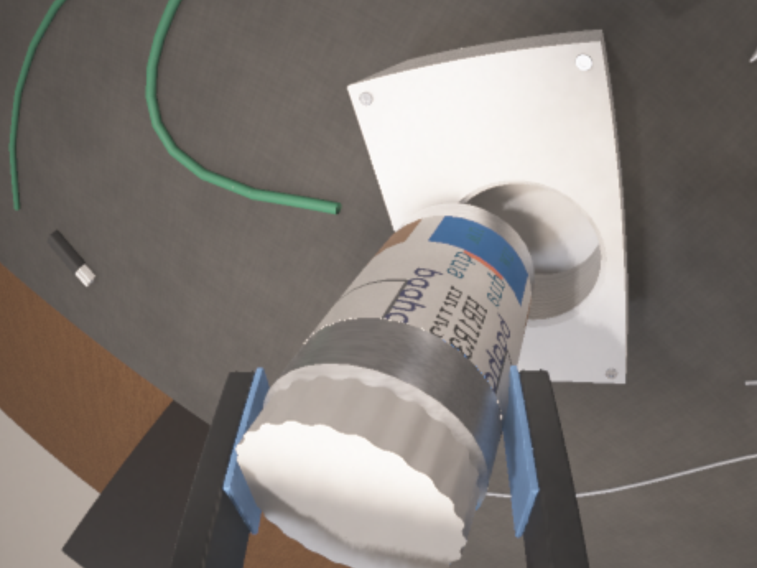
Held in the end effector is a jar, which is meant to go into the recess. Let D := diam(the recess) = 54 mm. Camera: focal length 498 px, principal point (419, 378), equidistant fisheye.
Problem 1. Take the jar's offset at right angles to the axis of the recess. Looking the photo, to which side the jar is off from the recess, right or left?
Left
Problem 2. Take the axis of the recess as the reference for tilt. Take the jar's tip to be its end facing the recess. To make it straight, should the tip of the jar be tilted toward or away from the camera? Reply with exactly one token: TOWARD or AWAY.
TOWARD
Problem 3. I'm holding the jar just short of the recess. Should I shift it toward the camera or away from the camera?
I should shift it toward the camera.
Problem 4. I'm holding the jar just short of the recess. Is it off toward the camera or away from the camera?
It's off away from the camera.
